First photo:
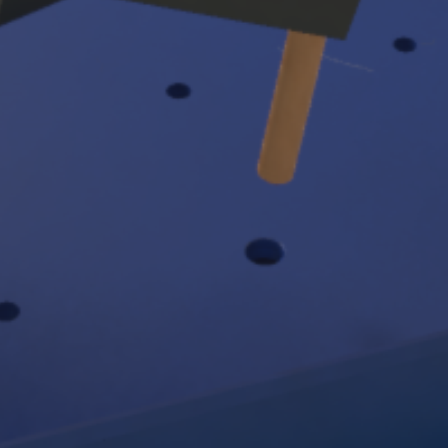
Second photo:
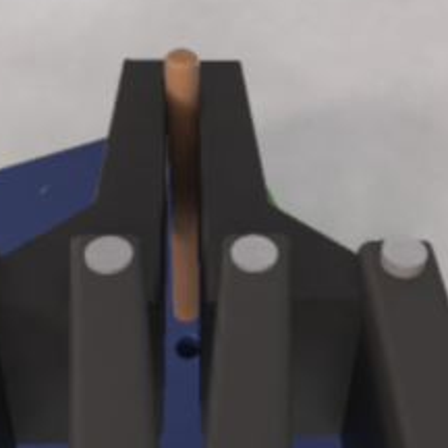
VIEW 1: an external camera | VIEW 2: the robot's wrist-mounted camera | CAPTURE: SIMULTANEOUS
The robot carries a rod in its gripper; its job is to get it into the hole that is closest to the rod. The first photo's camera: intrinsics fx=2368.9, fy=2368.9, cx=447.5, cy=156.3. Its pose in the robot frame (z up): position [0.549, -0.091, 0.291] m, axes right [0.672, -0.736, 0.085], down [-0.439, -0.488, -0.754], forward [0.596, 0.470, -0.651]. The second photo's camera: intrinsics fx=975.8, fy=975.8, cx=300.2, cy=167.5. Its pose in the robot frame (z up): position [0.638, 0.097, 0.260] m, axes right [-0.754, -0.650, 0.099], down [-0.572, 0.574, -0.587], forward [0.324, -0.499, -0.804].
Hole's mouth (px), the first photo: (264, 251)
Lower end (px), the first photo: (274, 175)
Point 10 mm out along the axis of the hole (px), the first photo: (267, 184)
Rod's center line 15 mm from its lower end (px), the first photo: (299, 69)
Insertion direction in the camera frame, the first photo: [-0.08, 0.75, 0.65]
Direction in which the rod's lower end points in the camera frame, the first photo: [-0.22, 0.75, 0.62]
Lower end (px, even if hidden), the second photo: (186, 313)
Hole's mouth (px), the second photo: (188, 347)
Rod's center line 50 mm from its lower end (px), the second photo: (181, 76)
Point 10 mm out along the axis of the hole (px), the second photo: (188, 319)
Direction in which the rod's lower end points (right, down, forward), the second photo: [-0.07, 0.69, 0.72]
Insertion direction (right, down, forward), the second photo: [-0.10, 0.59, 0.80]
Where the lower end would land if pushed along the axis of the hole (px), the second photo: (186, 343)
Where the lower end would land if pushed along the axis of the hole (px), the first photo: (270, 249)
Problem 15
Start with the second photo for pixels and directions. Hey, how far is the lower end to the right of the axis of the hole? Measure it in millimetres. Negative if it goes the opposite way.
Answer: -0.3
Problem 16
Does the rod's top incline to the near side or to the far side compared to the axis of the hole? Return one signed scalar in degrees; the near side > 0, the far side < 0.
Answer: -8
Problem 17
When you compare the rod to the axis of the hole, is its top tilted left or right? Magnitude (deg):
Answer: Left, 1°
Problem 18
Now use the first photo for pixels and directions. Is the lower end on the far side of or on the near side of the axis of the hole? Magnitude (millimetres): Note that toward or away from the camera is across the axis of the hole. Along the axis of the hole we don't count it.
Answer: Far side, 0.3 mm
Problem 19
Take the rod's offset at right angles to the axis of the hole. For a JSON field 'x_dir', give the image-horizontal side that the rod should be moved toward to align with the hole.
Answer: left
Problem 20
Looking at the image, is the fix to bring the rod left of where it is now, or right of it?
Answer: The fix is to bring it left.
